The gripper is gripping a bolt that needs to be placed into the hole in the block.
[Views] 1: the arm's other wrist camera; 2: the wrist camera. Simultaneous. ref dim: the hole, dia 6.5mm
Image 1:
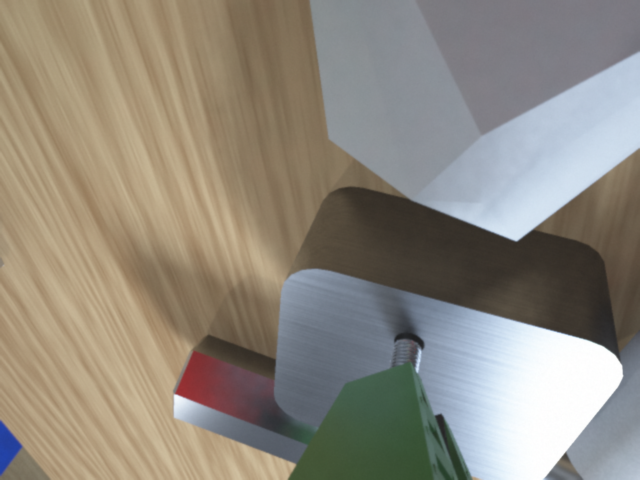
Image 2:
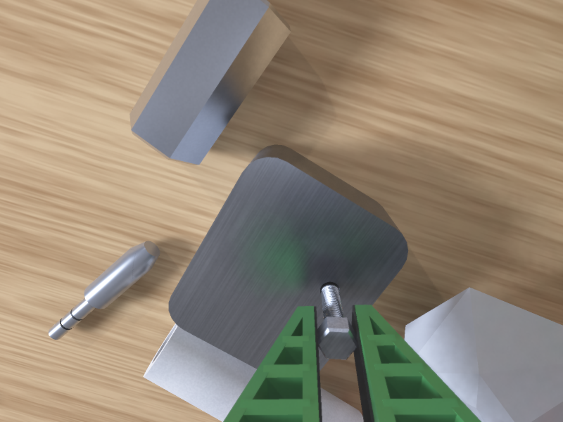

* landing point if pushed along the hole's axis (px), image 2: [330, 290]
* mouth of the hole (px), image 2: [330, 290]
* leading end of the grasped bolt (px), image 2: [330, 292]
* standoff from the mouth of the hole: 1.3 mm
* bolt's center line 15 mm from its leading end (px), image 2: [333, 319]
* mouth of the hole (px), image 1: [409, 343]
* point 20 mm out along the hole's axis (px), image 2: [335, 327]
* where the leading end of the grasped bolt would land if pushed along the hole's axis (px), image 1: [408, 343]
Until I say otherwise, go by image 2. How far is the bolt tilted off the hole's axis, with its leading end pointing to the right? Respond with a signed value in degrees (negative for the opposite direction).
0
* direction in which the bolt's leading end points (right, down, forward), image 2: [0.06, -0.30, 0.95]
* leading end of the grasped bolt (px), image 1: [407, 347]
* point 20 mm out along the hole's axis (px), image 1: [392, 425]
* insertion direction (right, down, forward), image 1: [0.27, -0.62, 0.73]
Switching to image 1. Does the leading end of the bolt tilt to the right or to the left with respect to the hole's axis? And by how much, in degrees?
0°
